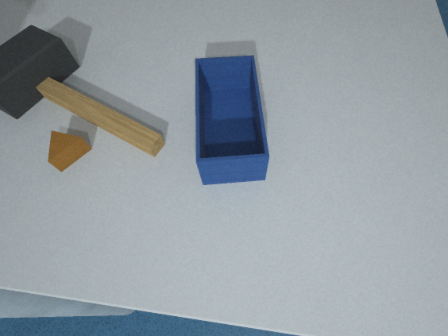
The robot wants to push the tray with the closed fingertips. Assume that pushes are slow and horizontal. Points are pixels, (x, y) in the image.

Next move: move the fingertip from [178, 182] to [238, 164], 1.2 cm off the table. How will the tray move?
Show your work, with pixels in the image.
In the image, it goes mostly right.
The center of mass is at [229, 120]. Projected to the push's height, it's at [229, 125].
The push's line passes below the center of mass.
Pushing right, below the center of mass, turns it counterclockwise.
Answer: It slides, and turns counterclockwise by about 35° (seen from above).
